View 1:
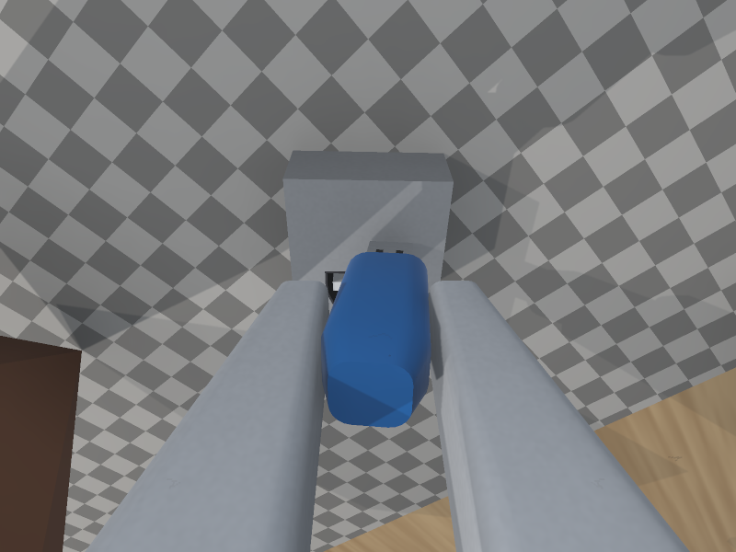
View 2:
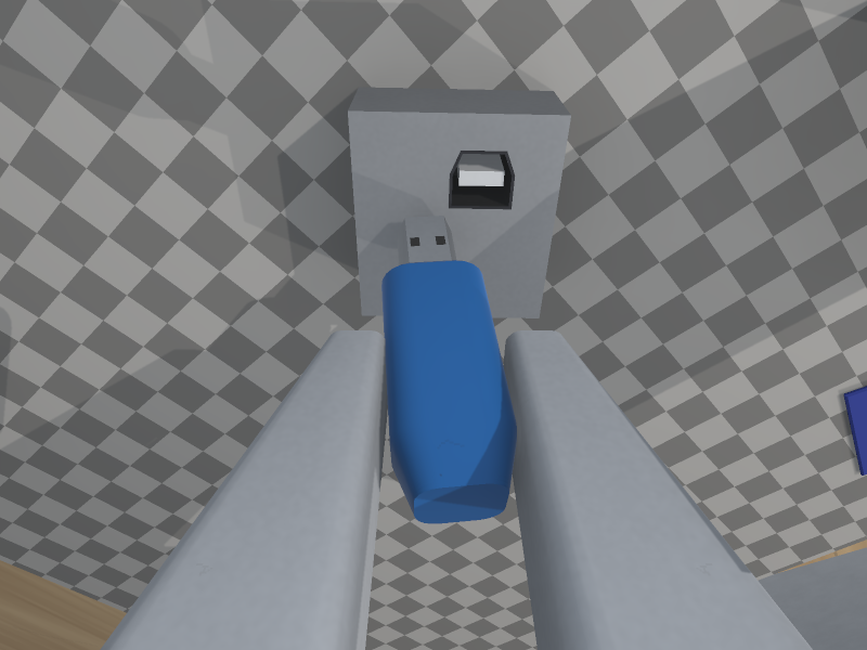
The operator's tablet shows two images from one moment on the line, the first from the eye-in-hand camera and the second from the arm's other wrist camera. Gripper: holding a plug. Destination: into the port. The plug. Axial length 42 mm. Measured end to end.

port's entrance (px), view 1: (348, 288)
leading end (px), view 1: (390, 259)
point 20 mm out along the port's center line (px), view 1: (344, 360)
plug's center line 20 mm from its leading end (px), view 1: (383, 306)
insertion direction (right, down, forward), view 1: [0.00, -0.58, 0.81]
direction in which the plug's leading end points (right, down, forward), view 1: [0.10, -0.39, 0.92]
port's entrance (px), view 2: (481, 180)
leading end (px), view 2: (424, 235)
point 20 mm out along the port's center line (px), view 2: (494, 246)
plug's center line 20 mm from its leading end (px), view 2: (438, 337)
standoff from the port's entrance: 1.3 mm
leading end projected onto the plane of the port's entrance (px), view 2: (424, 231)
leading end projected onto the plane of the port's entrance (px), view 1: (390, 256)
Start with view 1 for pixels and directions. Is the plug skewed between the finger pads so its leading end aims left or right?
right
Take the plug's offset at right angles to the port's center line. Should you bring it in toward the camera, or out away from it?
Out away from it
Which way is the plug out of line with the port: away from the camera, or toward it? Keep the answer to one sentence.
It is out of line toward the camera.
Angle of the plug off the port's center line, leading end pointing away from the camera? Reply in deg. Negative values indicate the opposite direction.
12.8
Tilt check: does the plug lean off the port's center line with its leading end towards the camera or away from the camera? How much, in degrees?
12.8° away
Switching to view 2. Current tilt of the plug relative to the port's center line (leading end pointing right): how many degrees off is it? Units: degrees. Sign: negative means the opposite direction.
-4.6
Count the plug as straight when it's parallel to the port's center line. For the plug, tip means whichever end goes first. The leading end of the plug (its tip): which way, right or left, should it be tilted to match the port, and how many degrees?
Right, 4.6°
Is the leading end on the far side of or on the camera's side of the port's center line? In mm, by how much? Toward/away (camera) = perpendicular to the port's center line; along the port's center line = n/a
7.2 mm to the far side
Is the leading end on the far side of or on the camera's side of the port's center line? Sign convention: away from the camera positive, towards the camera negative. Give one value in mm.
7.2
